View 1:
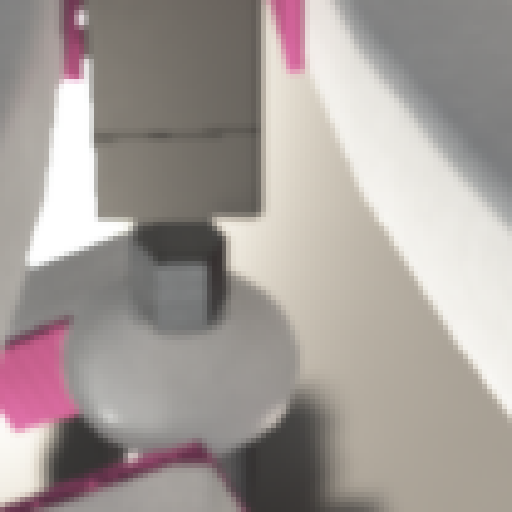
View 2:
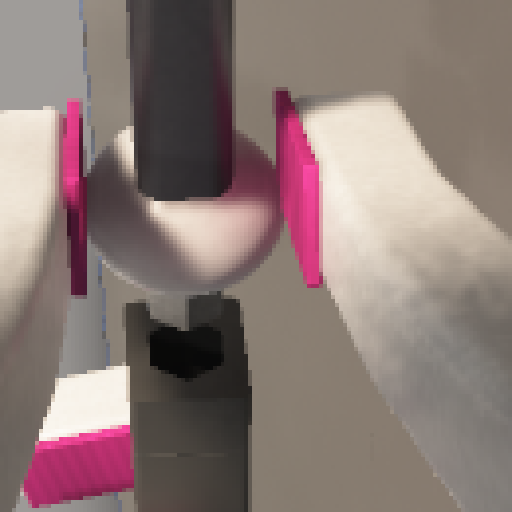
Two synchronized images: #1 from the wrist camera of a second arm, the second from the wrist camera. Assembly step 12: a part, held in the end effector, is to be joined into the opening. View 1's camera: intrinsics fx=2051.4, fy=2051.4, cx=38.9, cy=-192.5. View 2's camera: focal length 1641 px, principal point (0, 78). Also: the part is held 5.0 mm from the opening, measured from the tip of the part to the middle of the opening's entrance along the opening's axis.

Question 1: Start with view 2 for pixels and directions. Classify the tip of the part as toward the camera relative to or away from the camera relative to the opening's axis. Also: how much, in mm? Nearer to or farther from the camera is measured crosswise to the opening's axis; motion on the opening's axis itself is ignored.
away, 0.1 mm

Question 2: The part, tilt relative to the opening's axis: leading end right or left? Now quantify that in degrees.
0°

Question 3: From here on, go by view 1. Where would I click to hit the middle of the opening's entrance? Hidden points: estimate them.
(174, 170)

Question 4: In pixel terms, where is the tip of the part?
(178, 235)

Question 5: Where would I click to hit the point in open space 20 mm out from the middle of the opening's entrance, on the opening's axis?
(180, 413)

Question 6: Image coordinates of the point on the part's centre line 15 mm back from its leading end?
(180, 413)

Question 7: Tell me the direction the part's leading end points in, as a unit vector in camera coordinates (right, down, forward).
[-0.05, -0.87, -0.50]

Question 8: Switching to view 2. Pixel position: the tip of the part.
(184, 302)

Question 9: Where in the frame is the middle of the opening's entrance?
(185, 348)

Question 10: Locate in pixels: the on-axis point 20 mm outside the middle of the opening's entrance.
(181, 151)

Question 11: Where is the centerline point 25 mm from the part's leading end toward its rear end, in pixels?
(179, 35)

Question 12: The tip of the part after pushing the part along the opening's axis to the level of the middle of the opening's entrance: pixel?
(185, 347)

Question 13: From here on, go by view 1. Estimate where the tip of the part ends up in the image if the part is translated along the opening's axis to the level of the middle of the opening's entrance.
(176, 171)
